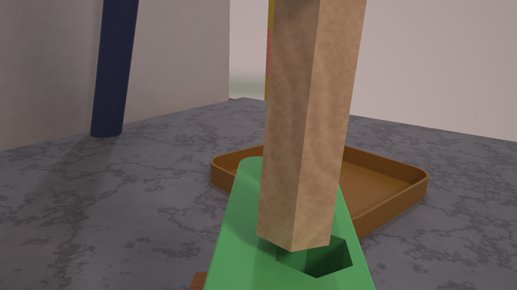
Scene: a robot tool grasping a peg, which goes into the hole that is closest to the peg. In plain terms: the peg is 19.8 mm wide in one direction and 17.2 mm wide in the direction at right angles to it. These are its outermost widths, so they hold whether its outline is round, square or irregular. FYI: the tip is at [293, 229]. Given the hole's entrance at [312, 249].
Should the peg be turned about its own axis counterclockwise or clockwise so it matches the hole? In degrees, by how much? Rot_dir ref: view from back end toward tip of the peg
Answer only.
6° counterclockwise
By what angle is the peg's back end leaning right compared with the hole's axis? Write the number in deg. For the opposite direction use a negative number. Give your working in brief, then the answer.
Tip at [293, 229]
50 mm back along its center line: [318, 16]
If it were straight, that would be at [311, 15]
The difference has a component of 6.6 px right
At about 4.94 px/mm, that's 6.6 / 4.94 = 1.3 mm
Its back end leans asin(1.3 / 50) = 1° that way, so its tip points left
So: 1
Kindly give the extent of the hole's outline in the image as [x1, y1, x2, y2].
[275, 227, 352, 276]
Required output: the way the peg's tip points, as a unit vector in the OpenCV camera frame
[-0.08, 0.95, 0.31]
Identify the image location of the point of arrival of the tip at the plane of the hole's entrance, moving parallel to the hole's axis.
[292, 244]
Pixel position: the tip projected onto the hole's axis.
[314, 234]
